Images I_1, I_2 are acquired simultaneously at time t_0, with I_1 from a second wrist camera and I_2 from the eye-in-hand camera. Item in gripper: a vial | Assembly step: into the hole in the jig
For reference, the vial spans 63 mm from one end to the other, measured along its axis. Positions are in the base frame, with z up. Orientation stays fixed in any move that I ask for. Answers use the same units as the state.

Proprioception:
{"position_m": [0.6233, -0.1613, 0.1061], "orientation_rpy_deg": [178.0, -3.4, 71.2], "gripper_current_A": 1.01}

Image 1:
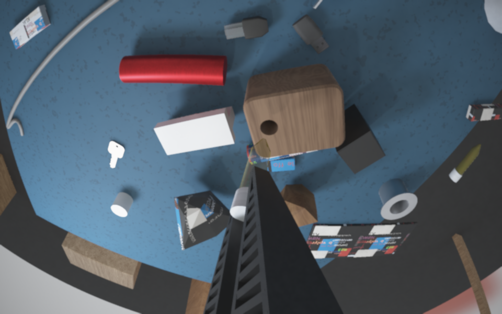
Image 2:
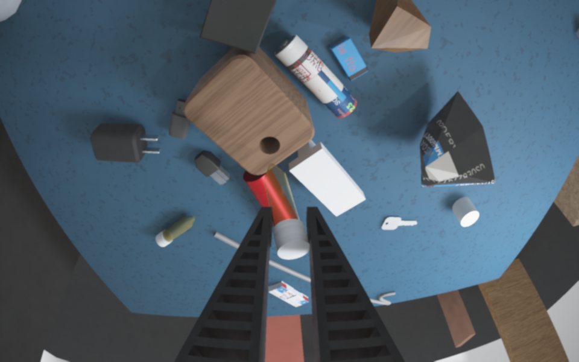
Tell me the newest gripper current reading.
1.01 A
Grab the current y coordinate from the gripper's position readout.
-0.1613
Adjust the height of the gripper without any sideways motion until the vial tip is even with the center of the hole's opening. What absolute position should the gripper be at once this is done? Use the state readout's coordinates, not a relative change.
[0.6233, -0.1613, 0.0884]
